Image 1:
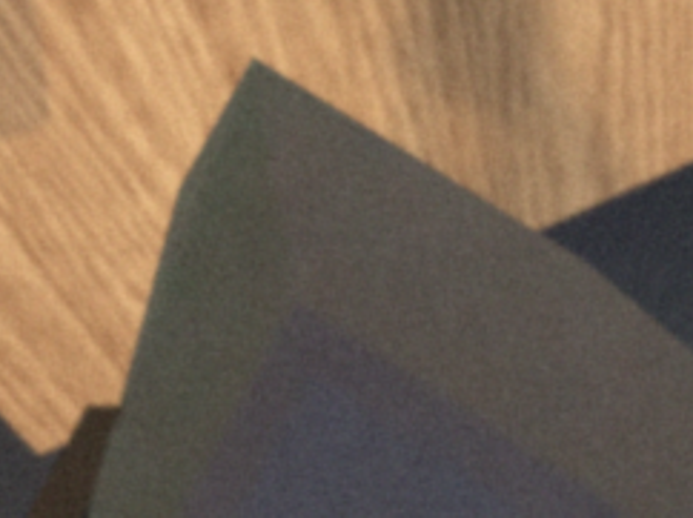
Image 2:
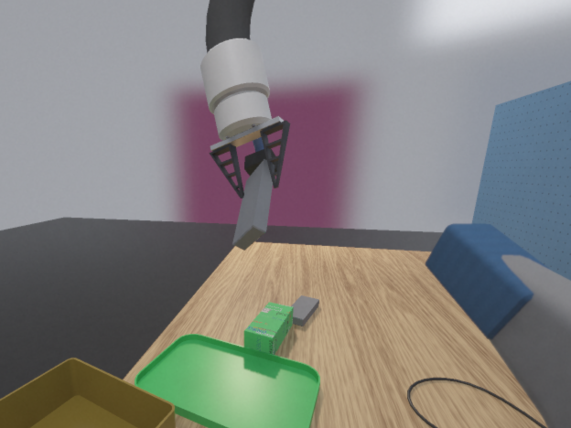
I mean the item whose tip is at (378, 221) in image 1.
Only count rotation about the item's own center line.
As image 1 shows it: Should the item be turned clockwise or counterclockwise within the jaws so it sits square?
Counterclockwise
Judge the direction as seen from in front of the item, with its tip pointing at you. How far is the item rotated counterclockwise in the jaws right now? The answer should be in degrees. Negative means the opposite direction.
+31
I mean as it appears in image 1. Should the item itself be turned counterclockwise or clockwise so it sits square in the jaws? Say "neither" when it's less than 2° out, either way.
Counterclockwise
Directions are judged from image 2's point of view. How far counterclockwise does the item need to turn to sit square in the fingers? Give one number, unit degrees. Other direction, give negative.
-31
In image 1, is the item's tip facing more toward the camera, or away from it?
Away
